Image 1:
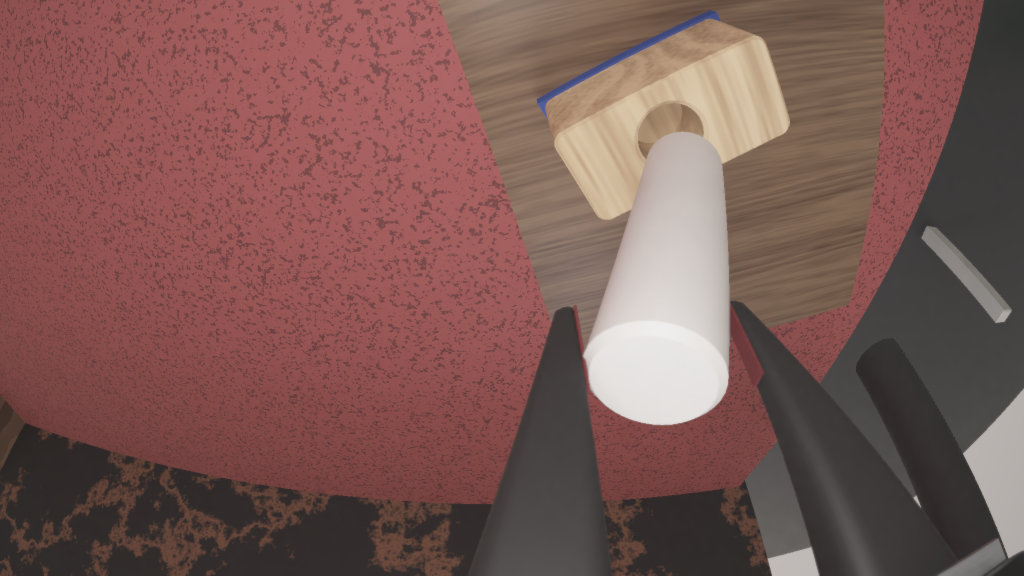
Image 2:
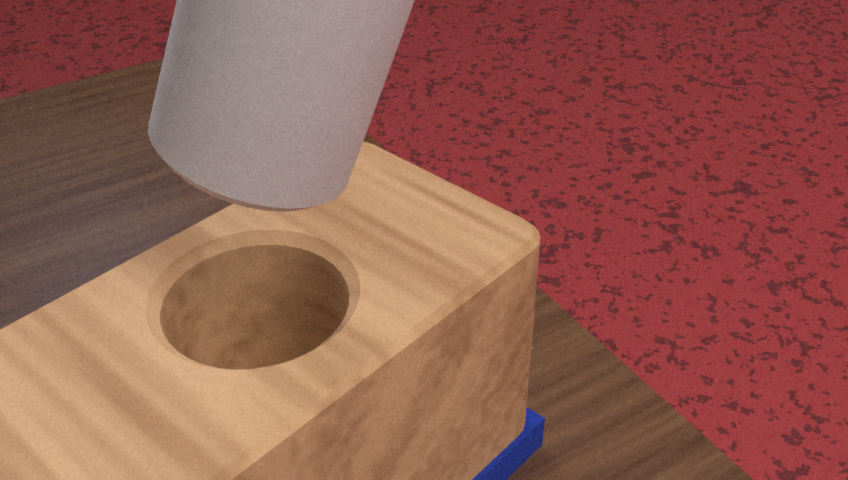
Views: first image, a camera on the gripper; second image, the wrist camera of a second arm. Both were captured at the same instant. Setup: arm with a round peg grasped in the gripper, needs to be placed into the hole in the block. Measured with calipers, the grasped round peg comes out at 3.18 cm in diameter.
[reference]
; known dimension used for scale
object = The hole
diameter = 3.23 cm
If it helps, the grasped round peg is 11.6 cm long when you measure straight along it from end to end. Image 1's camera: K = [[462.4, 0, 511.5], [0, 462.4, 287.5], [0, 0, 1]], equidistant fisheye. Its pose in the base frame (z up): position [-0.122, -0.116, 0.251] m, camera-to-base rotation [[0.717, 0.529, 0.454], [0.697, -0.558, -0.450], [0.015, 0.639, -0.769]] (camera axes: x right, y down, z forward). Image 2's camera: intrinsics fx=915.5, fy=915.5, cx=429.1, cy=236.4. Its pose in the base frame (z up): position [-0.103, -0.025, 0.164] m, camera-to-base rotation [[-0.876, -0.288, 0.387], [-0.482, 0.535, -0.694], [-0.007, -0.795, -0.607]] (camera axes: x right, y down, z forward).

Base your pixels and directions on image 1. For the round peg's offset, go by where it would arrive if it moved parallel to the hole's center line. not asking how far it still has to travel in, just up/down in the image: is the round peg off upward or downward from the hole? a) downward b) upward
a
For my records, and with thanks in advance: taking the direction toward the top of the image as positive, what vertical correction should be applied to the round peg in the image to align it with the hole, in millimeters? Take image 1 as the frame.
+3.1 mm
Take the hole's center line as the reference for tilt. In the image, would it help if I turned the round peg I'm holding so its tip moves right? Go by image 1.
No
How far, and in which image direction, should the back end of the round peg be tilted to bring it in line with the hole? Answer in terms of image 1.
22° to the right
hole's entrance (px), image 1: (672, 138)
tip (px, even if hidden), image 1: (684, 166)
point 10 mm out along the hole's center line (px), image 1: (679, 146)
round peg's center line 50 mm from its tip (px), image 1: (677, 226)
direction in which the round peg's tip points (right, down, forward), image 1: [0.35, -0.60, 0.72]
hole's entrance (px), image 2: (254, 293)
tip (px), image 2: (248, 160)
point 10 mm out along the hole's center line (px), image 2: (246, 247)
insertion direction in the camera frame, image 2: [0.01, 0.79, 0.61]
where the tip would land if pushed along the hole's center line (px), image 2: (266, 279)
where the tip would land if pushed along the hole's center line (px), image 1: (666, 144)
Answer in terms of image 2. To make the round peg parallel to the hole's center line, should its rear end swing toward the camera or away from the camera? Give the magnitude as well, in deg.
toward, 1 degree
